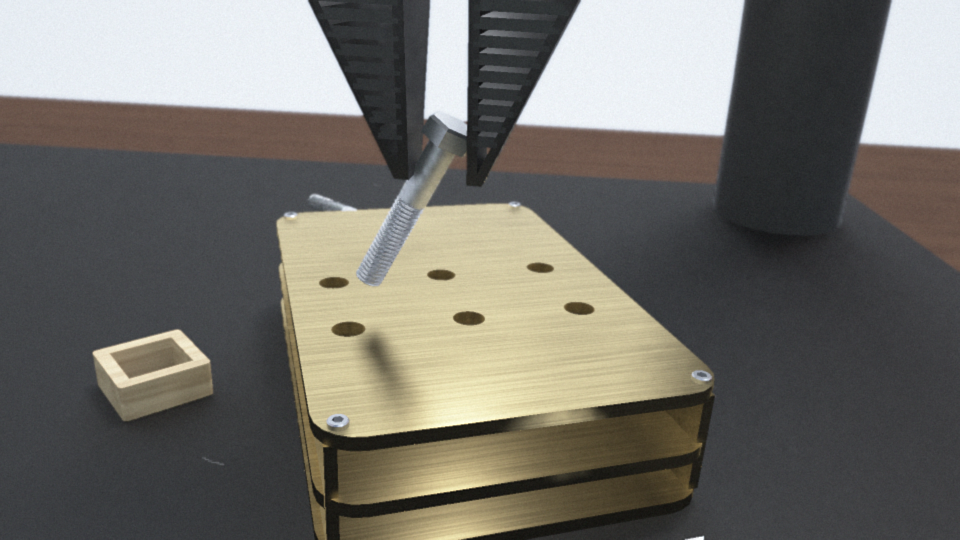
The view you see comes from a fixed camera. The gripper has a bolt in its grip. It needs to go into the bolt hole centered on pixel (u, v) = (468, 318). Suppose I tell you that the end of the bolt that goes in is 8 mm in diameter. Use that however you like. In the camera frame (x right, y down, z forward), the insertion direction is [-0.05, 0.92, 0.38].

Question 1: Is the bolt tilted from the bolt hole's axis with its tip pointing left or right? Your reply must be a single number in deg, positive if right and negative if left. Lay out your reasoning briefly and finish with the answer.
Tip at [368, 278]
50 mm back along its center line: [452, 128]
If it were straight, that would be at [366, 99]
The difference has a component of 87.2 px right
At about 3.93 px/mm, that's 87.2 / 3.93 = 22.2 mm
Its back end leans asin(22.2 / 50) = 26° that way, so its tip points left
Answer: -26

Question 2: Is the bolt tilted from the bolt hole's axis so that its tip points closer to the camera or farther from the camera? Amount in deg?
farther, 7°

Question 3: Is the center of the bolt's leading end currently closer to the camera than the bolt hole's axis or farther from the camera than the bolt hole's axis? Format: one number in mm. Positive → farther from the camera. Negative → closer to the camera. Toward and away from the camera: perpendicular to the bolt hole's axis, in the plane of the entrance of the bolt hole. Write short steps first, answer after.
Tip at [368, 278], bolt hole at [468, 318]
Gap along the axis ≈ 9.4 mm
Pushed straight in, it lands at [368, 308]
Its miss has a component of 8.1 px farther from the camera
Scale that way ≈ 1.53 px/mm
Offset = 8.1 / 1.53 = 5.3 mm
Answer: 5.3
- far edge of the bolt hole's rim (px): [468, 311]
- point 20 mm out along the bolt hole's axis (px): [472, 252]
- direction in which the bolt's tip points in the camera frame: [-0.49, 0.77, 0.41]
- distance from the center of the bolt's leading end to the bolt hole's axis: 29.0 mm
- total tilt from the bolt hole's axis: 27°
